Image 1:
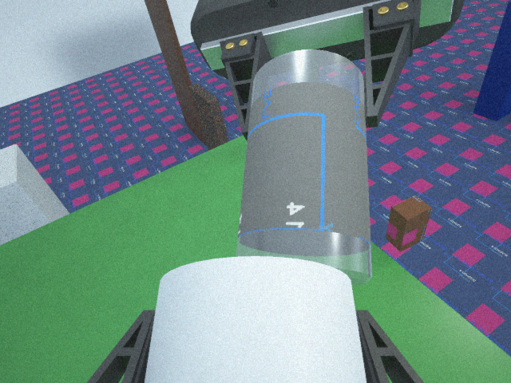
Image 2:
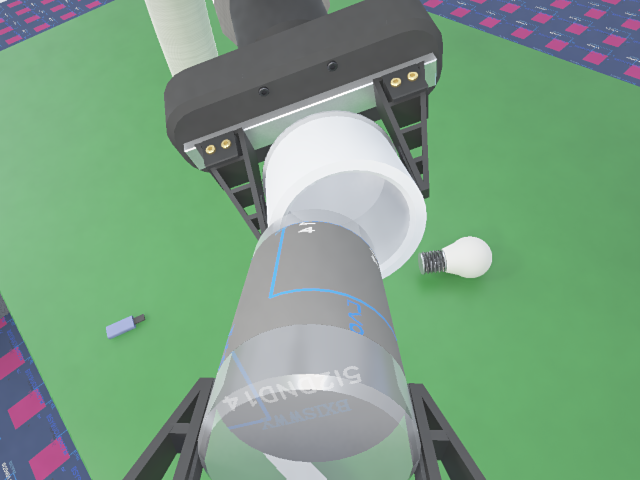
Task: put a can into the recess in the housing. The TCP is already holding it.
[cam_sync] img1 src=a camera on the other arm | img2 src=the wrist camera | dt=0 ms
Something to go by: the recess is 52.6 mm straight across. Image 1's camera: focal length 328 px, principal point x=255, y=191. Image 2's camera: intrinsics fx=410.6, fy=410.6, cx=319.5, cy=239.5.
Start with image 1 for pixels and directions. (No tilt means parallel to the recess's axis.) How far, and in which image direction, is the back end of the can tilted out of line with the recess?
5° to the right
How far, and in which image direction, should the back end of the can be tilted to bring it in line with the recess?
5° to the left
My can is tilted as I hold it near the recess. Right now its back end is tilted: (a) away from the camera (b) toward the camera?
b
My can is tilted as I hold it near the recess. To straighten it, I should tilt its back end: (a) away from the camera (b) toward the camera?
a
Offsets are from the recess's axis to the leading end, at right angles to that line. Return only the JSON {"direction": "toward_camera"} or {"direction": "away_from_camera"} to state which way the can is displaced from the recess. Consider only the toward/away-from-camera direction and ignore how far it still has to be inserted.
{"direction": "away_from_camera"}
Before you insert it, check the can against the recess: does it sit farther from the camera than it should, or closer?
Farther
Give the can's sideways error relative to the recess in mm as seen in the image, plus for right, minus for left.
+16.6 mm
